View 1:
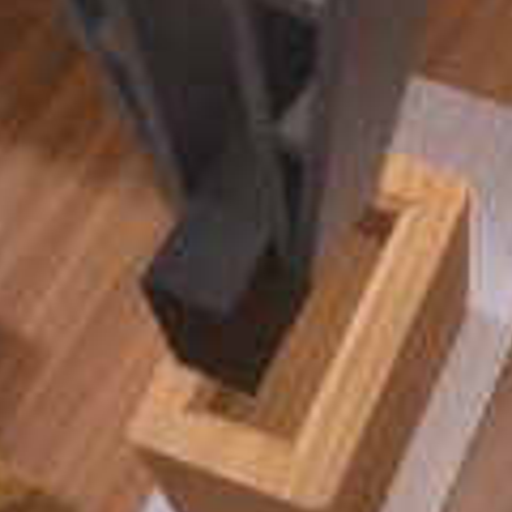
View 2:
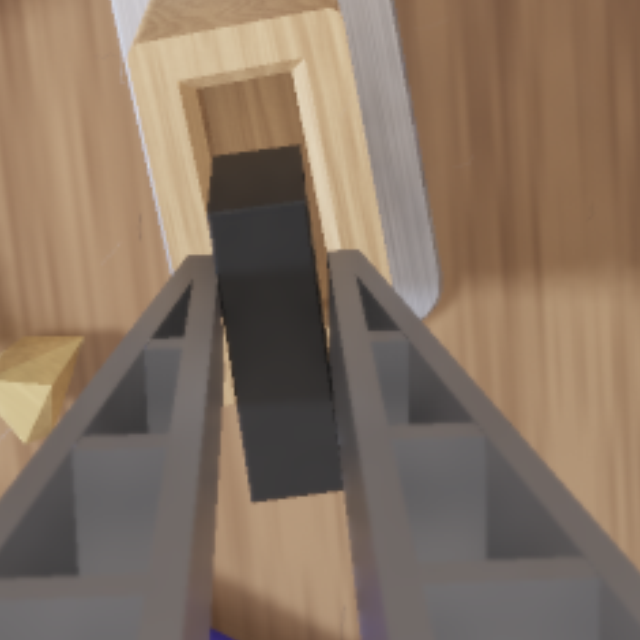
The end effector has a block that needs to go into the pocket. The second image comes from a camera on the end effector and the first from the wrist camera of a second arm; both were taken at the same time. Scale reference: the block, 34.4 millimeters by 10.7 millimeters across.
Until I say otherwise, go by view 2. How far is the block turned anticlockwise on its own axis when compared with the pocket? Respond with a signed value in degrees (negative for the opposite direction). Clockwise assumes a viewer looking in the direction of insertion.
-3
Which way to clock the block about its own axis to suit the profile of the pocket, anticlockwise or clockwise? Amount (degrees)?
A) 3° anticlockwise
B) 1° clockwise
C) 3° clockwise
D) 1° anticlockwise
A
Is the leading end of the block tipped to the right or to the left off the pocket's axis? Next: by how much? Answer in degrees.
0°
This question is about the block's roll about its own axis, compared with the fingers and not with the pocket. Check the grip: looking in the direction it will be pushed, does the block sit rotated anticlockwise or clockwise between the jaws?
It sits rotated anticlockwise between the jaws.
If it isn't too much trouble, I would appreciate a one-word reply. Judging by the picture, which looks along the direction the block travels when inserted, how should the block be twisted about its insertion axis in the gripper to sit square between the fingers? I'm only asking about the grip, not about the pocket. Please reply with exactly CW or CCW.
CW
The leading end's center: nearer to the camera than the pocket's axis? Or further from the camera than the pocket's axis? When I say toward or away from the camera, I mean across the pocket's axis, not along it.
Further
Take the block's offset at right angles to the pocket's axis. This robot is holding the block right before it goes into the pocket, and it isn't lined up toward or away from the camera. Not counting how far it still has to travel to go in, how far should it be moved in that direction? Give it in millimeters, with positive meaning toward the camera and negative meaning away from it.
+3.1 mm
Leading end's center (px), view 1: (280, 264)
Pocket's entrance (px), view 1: (303, 304)
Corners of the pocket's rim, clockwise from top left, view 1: (314, 178), (400, 208), (292, 439), (202, 405)
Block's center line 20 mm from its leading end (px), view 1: (259, 179)
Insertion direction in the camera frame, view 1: [0.02, 0.37, 0.93]
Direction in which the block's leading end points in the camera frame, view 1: [0.02, 0.37, 0.93]
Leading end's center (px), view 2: (275, 281)
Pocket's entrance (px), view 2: (270, 213)
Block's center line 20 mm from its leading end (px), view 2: (278, 348)
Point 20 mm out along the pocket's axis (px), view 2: (271, 266)
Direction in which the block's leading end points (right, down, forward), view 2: [-0.03, -0.21, 0.98]
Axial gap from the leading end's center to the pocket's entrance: 17.0 mm
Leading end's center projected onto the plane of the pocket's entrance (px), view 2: (274, 235)
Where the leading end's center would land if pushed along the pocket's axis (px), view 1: (294, 324)
